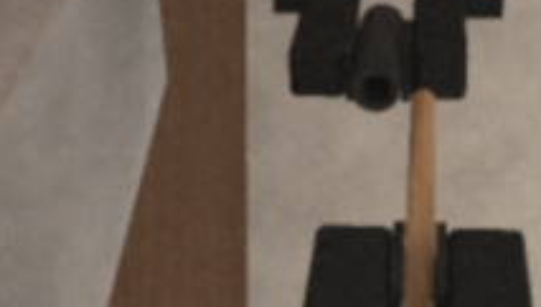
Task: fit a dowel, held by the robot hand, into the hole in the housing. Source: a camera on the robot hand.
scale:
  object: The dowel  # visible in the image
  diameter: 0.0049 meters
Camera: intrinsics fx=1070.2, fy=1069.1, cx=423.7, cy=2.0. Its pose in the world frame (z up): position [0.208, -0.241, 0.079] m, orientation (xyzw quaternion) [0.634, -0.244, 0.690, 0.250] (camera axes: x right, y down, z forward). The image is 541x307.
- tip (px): (423, 100)
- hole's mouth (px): (375, 90)
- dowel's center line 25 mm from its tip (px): (421, 168)
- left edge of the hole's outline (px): (359, 89)
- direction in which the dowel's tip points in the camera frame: [0.01, -0.40, 0.92]
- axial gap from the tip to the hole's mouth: 1 mm
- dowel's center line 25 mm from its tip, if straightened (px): (421, 168)
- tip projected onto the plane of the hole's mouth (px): (423, 99)
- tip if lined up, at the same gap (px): (375, 91)
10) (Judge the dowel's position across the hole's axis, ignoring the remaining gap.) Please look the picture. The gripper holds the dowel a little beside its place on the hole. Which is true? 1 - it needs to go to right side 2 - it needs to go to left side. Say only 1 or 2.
2
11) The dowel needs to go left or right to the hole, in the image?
Left
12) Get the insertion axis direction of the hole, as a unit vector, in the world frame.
[0.95, -0.30, 0.09]
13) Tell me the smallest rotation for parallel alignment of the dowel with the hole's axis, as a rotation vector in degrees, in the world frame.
[0, 0, 0]
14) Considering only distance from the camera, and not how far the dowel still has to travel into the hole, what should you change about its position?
Move it closer to the camera
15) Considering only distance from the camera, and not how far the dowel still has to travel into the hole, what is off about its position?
It is too far from the camera
